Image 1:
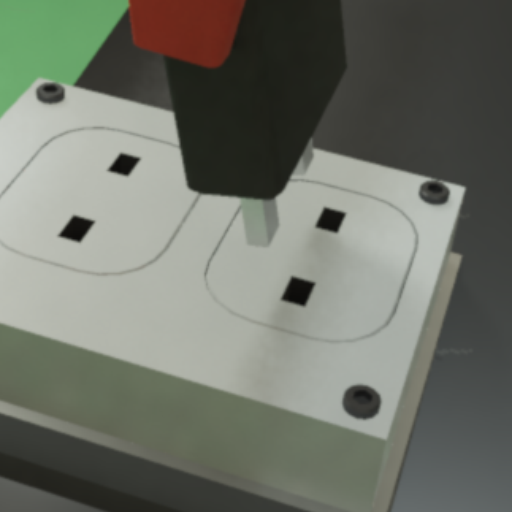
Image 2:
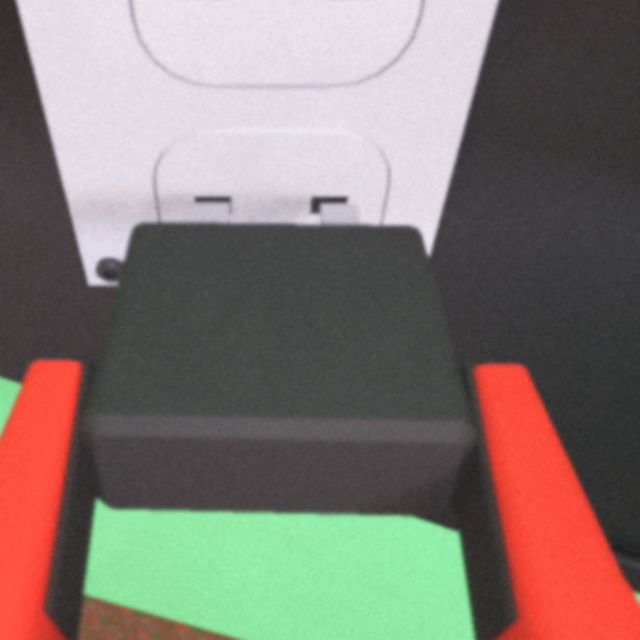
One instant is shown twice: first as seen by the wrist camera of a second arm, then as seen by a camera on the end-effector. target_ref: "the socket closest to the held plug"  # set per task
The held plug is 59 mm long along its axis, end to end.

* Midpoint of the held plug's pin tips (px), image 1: (282, 200)
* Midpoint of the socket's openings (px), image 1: (315, 254)
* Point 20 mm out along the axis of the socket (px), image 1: (327, 167)
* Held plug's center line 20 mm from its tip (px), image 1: (269, 107)
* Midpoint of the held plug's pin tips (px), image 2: (274, 211)
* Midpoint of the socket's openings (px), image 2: (270, 205)
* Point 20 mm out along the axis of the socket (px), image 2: (272, 284)
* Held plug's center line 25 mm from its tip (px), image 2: (275, 299)
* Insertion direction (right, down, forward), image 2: [0.01, -0.80, 0.60]
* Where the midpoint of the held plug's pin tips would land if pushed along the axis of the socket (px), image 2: (274, 174)
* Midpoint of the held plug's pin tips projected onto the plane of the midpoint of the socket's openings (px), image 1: (277, 242)
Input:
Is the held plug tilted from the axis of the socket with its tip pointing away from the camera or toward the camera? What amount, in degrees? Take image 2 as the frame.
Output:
12° away
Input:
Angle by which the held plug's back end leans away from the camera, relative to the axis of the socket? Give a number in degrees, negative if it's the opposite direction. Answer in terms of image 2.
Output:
-12
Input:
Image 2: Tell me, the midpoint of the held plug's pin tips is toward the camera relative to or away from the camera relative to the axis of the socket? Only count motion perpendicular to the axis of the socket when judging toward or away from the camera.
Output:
Toward
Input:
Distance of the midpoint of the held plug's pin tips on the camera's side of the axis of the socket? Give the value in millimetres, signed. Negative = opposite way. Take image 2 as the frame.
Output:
8
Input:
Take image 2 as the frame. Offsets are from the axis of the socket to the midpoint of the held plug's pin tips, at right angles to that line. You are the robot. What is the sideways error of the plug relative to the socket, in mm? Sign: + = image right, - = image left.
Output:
+1 mm
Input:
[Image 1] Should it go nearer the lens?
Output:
Yes
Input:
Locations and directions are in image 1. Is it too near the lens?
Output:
No
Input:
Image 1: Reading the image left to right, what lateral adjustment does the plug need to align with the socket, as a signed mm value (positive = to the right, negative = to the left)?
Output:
+7 mm
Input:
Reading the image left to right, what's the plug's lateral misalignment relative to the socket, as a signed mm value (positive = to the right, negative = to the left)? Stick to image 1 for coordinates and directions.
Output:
-7 mm
